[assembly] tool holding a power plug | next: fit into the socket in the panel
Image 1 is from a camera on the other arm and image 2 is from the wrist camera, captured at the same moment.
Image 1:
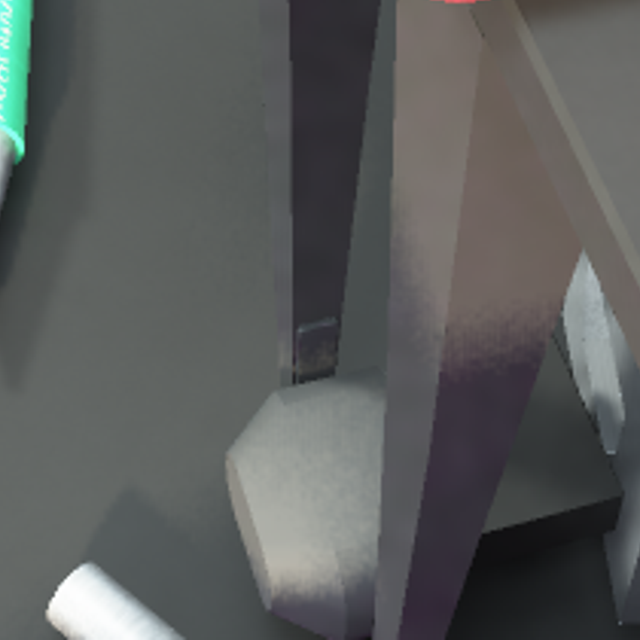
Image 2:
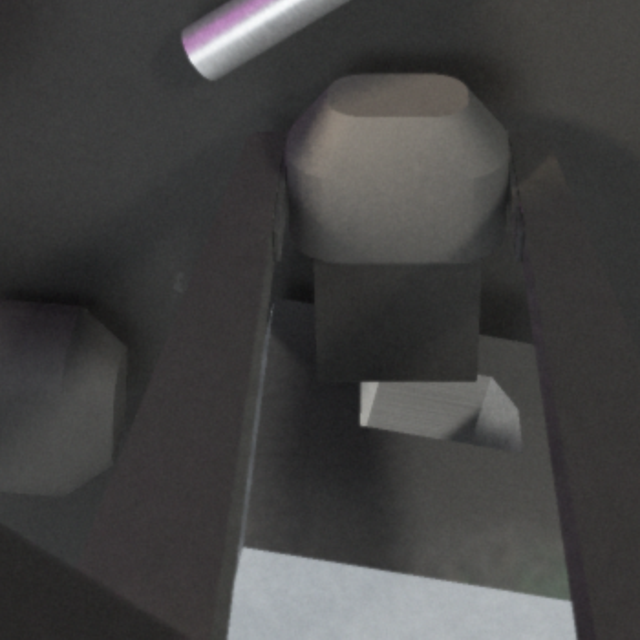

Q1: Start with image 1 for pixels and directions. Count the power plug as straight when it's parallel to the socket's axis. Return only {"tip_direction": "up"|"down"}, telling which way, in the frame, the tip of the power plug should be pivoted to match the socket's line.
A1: {"tip_direction": "down"}

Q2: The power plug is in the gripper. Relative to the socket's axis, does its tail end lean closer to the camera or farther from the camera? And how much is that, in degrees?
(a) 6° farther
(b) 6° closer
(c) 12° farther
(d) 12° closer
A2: b

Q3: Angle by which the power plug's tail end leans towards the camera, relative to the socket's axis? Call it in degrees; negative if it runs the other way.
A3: +6

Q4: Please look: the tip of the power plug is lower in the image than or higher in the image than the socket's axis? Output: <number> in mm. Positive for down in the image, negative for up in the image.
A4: +7.6
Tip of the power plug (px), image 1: (582, 442)
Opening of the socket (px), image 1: (600, 363)
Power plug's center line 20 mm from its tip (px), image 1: (394, 491)
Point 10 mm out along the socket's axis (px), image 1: (502, 367)
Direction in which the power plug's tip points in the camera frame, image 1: [0.96, -0.19, 0.21]
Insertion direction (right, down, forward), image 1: [1.00, -0.03, 0.06]
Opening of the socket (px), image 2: (440, 402)
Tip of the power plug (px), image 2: (396, 350)
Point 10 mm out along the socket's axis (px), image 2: (461, 336)
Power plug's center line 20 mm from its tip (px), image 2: (397, 211)
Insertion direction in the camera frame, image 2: [-0.22, 0.89, 0.41]
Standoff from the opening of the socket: 2.2 mm
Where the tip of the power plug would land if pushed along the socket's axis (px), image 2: (392, 364)
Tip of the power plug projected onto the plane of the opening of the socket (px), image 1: (603, 441)
